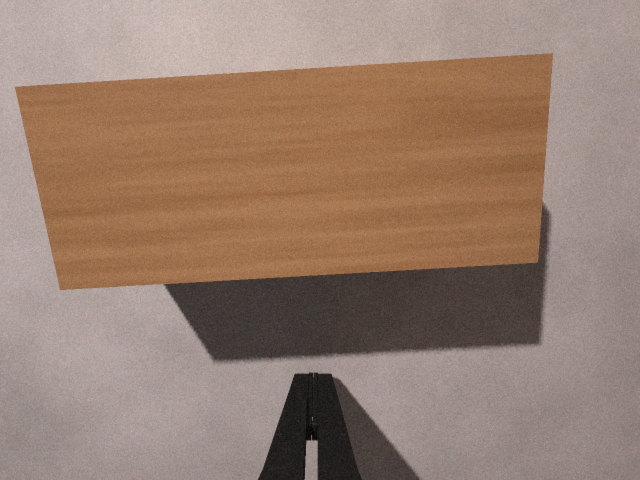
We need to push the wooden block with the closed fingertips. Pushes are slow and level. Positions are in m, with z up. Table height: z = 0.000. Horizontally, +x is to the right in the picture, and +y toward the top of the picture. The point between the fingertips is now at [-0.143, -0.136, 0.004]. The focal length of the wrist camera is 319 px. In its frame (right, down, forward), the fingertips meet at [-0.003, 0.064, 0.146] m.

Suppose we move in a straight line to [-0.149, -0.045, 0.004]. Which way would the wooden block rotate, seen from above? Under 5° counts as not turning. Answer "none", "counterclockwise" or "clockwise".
none
